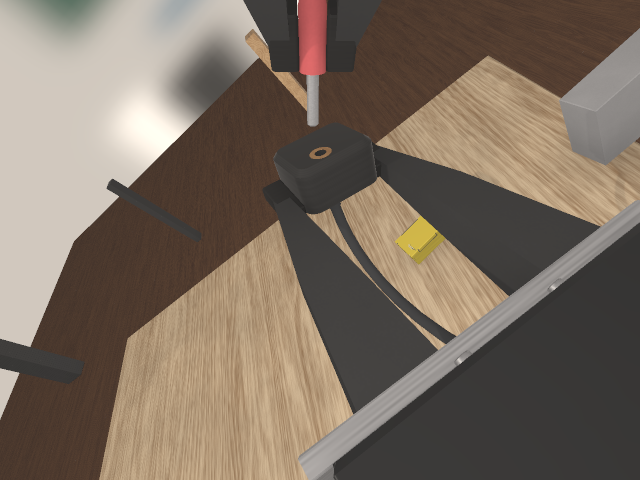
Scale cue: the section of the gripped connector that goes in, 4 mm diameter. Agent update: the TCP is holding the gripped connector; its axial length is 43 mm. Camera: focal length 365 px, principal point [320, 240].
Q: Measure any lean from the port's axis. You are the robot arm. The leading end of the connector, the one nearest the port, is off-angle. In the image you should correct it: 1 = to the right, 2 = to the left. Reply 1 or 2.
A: 1
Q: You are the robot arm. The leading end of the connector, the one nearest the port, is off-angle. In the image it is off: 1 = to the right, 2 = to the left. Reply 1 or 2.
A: 2
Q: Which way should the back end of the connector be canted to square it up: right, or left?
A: It should be canted left.
